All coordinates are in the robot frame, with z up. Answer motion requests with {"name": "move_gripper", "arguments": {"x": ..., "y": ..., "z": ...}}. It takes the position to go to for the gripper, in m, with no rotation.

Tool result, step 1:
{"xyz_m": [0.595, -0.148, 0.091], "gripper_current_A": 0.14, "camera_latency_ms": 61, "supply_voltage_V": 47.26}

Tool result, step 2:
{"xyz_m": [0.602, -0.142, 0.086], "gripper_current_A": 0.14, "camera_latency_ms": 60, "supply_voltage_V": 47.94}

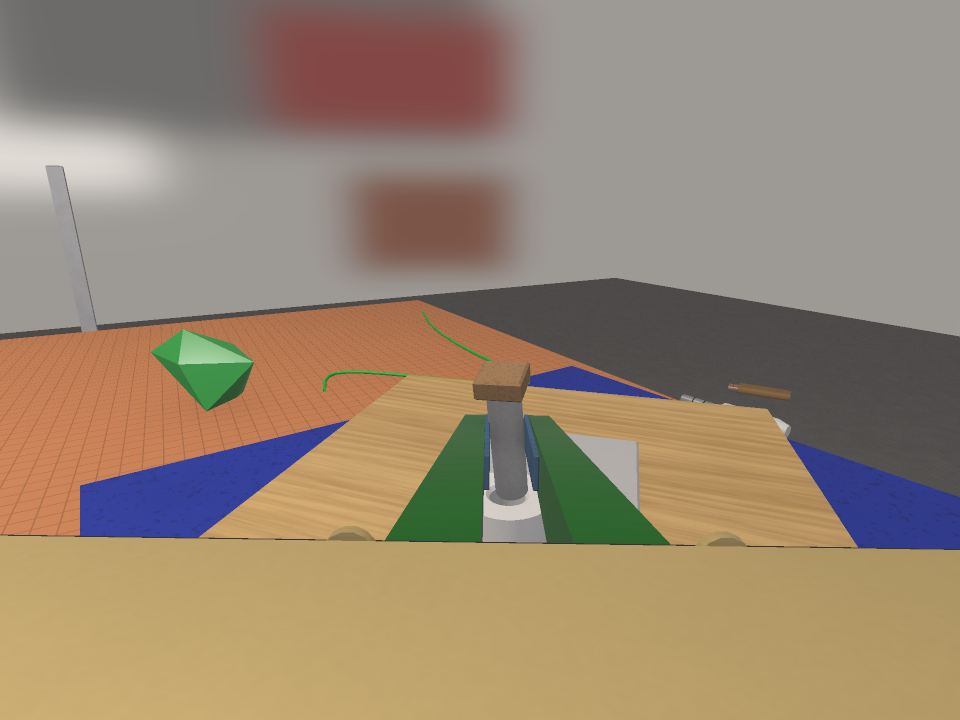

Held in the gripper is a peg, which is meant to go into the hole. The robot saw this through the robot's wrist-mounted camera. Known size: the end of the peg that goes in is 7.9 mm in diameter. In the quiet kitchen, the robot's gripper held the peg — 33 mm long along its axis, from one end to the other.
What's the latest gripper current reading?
0.14 A
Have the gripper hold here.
{"name": "move_gripper", "arguments": {"x": 0.602, "y": -0.142, "z": 0.086}}
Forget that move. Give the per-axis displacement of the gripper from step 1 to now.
[0.007, 0.006, -0.005]
